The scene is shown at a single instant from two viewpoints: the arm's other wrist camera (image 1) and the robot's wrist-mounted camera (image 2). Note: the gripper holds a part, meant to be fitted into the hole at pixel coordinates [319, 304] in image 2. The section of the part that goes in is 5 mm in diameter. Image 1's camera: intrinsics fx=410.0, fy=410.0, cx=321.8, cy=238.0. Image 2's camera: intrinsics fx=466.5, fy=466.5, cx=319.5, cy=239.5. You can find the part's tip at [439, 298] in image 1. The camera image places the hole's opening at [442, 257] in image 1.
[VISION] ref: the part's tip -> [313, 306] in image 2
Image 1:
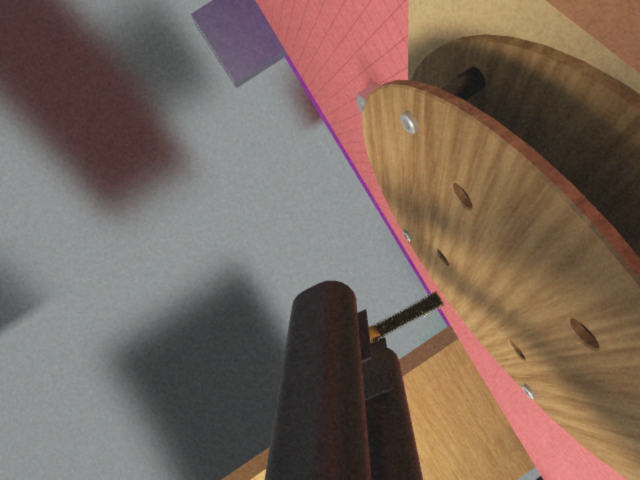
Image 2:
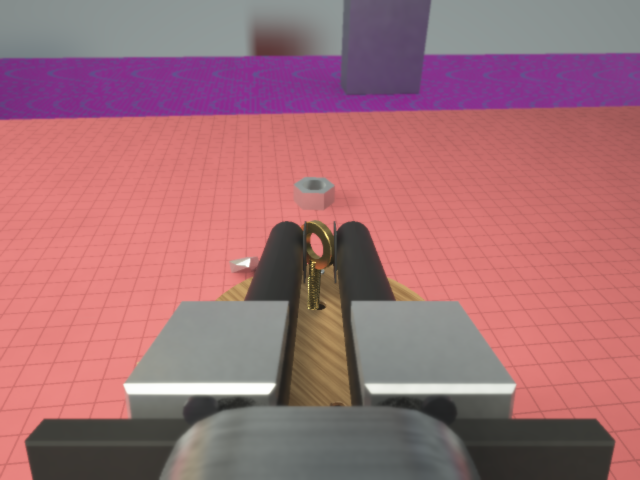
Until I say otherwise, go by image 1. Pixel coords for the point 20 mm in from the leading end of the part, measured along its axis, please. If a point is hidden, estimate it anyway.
[376, 331]

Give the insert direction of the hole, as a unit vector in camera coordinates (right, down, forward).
[0.83, -0.55, 0.02]

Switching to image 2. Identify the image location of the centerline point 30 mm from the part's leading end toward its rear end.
[316, 242]

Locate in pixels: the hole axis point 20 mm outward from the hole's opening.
[320, 268]

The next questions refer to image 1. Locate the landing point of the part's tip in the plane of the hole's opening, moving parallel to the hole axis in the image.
[467, 279]

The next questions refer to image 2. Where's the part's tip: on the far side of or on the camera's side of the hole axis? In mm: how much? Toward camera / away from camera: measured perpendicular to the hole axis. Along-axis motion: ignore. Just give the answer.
Camera's side, 12.2 mm

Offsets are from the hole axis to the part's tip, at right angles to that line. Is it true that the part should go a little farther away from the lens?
Yes

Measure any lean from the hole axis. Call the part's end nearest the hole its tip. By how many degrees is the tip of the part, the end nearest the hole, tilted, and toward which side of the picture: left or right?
2.2° to the left

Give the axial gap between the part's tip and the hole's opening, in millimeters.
9.3 mm

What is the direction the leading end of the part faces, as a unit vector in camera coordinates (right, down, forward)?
[-0.05, 0.90, 0.44]

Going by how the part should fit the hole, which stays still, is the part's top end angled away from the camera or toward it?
The top end is angled 6.8 degrees away from the camera.

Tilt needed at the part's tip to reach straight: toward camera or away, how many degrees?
Away, 6.8°

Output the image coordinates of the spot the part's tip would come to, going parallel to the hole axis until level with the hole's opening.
[312, 323]

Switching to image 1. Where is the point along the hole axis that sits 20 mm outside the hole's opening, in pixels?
[387, 293]

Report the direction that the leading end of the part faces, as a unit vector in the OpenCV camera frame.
[0.87, -0.49, -0.08]
